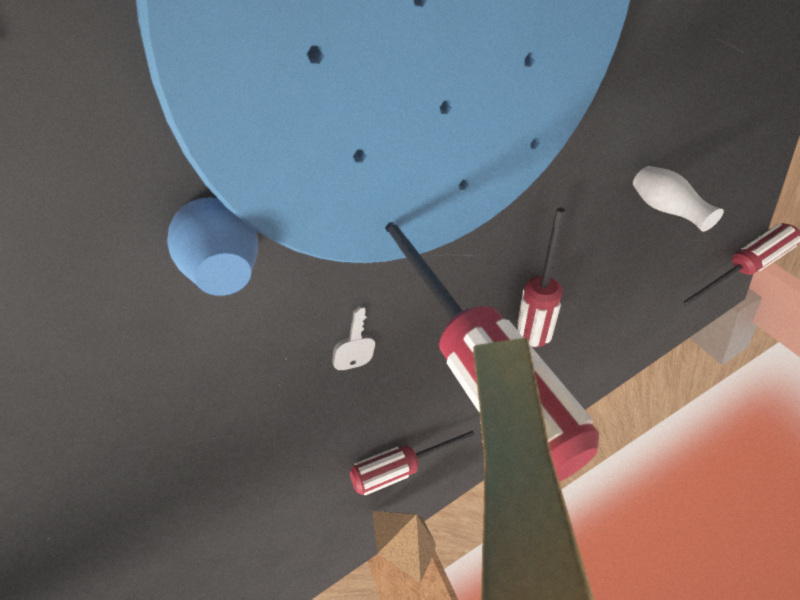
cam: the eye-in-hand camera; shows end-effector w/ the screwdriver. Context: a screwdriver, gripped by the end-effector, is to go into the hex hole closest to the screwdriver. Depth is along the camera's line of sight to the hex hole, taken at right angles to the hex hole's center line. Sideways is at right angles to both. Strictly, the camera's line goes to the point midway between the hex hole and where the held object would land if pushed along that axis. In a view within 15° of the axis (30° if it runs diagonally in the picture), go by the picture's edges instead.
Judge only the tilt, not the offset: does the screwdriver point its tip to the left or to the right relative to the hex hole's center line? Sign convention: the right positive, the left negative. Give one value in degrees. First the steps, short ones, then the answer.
Tip at [392, 228]
50 mm back along its center line: [455, 312]
If it were straight, that would be at [455, 312]
The difference has a component of 0.0 px to the right
At about 3.06 px/mm, that's 0.0 / 3.06 = 0.0 mm
Its tail end leans asin(0.0 / 50) = 0° that way
So: 0

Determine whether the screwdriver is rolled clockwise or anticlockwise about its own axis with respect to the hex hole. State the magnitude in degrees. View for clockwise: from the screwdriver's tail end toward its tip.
0°

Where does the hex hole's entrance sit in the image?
[390, 226]

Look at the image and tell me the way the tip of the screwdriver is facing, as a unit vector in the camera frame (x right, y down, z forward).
[-0.42, -0.65, 0.63]

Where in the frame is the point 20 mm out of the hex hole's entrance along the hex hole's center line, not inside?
[412, 256]

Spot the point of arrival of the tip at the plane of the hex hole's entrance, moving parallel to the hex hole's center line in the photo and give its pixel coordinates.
[391, 226]
